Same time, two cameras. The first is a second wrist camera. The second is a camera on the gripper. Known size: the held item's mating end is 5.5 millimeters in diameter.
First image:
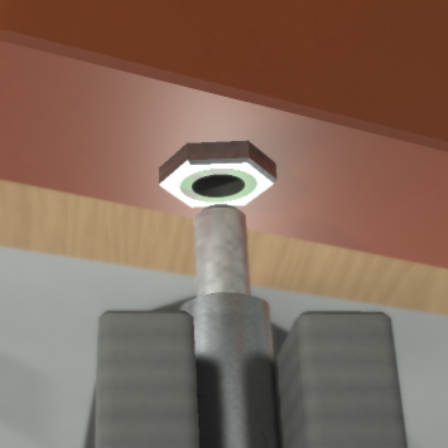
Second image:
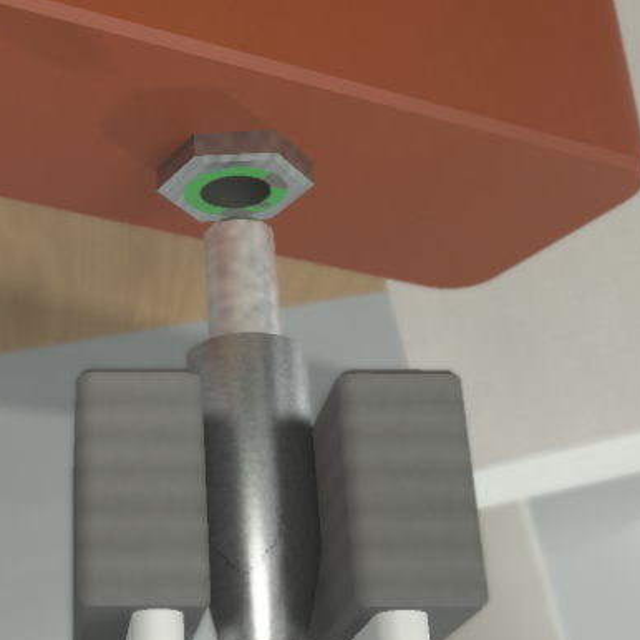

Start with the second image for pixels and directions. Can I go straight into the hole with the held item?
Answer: Yes. It's lined up and straight, so slide it straight in.
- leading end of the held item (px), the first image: (219, 211)
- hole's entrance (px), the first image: (218, 185)
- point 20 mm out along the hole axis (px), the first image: (228, 365)
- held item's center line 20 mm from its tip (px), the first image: (229, 395)
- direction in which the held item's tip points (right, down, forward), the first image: [0.00, -0.89, 0.46]
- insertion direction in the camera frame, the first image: [0.00, -0.89, 0.46]
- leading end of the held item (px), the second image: (237, 225)
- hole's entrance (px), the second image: (235, 191)
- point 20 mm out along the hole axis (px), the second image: (249, 430)
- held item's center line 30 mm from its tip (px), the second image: (261, 610)
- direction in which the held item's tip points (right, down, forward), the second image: [0.00, -0.88, 0.48]
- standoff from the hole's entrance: 3.0 mm
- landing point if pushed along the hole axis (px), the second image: (235, 192)
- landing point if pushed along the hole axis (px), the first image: (218, 185)

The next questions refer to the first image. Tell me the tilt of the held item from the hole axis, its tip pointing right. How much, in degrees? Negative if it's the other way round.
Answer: 0.0
